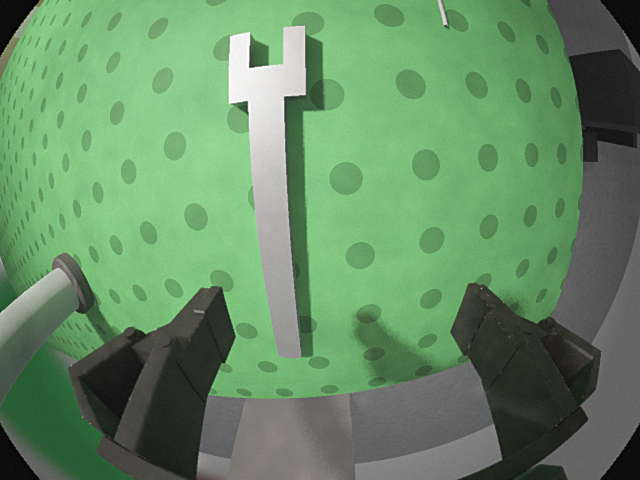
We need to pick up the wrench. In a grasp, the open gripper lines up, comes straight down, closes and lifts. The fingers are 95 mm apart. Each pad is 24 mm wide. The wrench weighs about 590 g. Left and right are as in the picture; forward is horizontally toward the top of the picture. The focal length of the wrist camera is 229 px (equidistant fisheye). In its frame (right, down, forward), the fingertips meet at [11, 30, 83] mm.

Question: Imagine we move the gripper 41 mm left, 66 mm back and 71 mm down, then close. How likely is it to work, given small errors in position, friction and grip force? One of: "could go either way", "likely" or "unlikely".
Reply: could go either way

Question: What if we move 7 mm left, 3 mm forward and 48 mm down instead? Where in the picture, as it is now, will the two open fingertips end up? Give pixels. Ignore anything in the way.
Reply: [247, 254] and [411, 253]

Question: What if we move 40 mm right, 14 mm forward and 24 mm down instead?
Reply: [329, 257] and [500, 254]

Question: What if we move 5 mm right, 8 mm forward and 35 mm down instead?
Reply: [259, 257] and [439, 255]

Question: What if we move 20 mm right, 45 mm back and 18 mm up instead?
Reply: [283, 409] and [471, 389]

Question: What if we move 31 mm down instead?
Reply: [250, 274] and [431, 273]

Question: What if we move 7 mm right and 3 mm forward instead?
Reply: [245, 310] and [472, 302]
